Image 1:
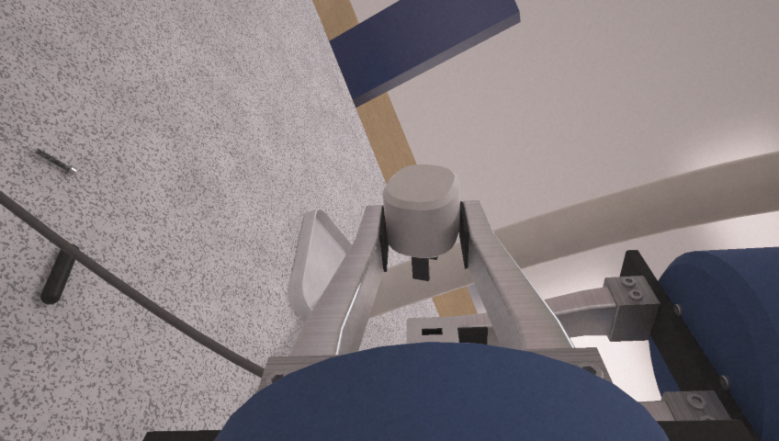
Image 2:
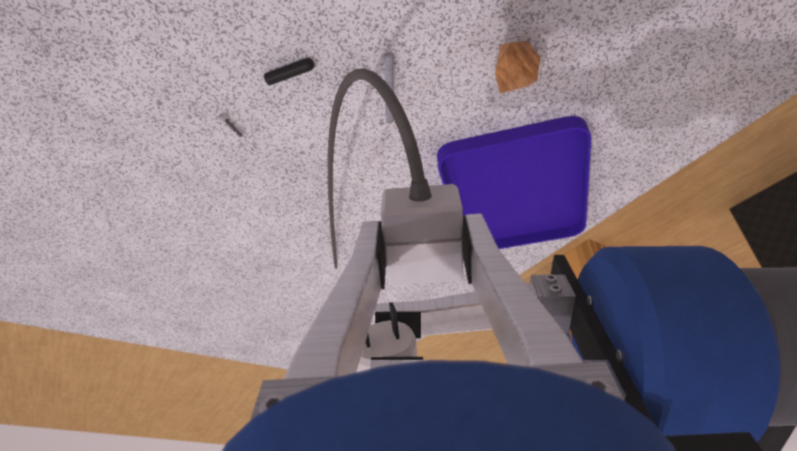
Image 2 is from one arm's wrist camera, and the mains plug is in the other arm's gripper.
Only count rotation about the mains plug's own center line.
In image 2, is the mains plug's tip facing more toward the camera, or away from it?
Toward
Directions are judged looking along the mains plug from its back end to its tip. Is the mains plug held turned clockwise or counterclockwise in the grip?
Clockwise
